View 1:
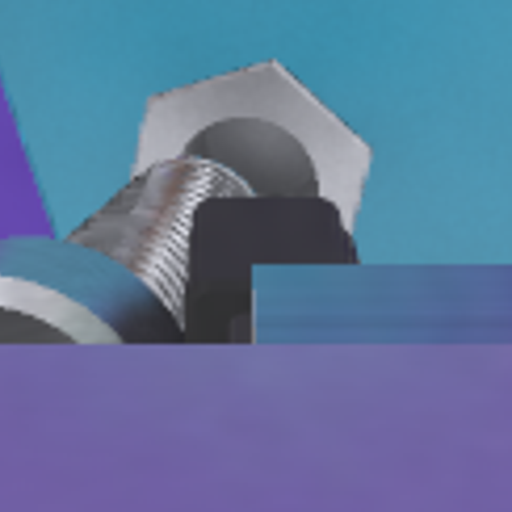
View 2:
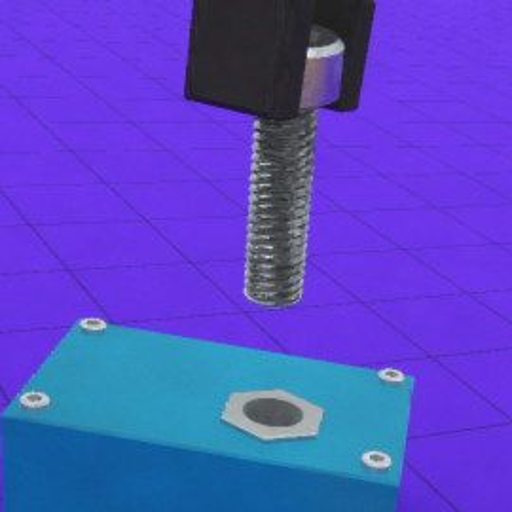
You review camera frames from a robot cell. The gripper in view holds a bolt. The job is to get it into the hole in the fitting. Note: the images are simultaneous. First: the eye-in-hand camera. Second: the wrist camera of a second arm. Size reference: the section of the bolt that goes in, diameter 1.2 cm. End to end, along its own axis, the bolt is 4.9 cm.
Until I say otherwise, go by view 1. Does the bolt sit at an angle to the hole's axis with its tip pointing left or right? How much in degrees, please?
Right, 6°
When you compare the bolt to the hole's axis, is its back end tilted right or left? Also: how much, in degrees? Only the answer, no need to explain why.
Left, 6°
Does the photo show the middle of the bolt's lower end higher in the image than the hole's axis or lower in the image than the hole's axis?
Higher
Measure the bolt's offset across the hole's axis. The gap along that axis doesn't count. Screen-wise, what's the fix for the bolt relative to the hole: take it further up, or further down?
Take it further down on the screen.
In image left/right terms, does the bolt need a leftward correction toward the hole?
No
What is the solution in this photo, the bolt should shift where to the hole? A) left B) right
B
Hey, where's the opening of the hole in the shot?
(244, 189)
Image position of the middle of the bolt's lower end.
(193, 230)
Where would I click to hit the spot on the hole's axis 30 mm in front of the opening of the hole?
(209, 275)
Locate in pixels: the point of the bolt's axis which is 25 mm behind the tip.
(109, 323)
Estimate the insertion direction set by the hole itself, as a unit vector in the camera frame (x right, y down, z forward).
[0.10, -0.25, 0.96]
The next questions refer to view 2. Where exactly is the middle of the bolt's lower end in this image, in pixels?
(272, 296)
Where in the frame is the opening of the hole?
(273, 412)
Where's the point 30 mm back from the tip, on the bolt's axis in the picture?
(283, 145)
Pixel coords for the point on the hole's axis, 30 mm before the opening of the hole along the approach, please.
(289, 277)
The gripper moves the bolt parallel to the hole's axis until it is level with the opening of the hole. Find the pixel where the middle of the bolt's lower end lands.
(259, 411)
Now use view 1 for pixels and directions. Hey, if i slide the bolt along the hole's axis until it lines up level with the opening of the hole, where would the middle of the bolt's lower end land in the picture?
(226, 163)
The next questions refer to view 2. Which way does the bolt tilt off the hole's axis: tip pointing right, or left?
Right
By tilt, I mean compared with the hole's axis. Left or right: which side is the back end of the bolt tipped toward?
Left
